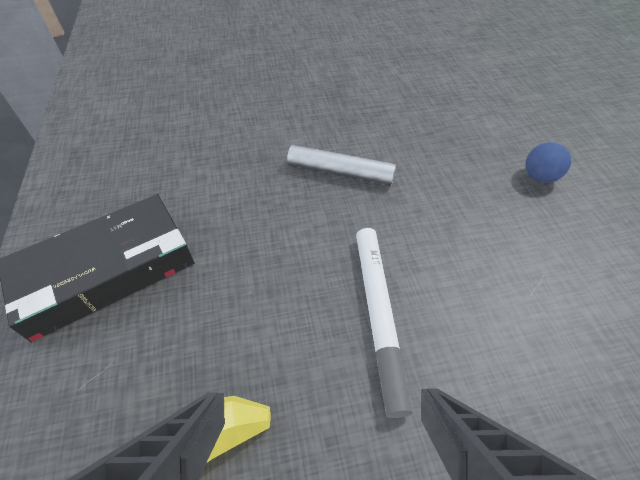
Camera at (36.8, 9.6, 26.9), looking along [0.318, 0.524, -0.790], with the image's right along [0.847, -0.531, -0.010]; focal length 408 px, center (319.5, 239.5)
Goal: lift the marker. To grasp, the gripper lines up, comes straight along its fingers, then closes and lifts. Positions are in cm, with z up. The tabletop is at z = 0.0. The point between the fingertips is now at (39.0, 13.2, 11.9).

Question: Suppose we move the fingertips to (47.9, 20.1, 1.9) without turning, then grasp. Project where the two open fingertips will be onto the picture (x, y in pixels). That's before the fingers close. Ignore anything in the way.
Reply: (328, 291) and (426, 290)

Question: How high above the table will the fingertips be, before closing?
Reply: 1.9 cm

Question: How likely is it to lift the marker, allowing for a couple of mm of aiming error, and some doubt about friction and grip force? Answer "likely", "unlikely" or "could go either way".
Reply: unlikely

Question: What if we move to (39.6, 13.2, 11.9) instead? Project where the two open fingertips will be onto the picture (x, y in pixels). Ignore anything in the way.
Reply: (241, 398) and (434, 394)

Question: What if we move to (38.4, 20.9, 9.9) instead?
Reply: (155, 286) and (297, 284)

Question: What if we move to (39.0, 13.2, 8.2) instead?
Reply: (241, 433) and (404, 430)

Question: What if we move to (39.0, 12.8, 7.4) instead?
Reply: (249, 446) and (407, 443)

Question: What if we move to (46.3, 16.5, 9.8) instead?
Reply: (341, 279) and (481, 277)

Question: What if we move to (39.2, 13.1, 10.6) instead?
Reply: (237, 418) and (419, 415)

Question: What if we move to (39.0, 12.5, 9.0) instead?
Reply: (245, 443) and (417, 440)

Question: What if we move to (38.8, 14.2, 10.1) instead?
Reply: (219, 400) and (391, 397)
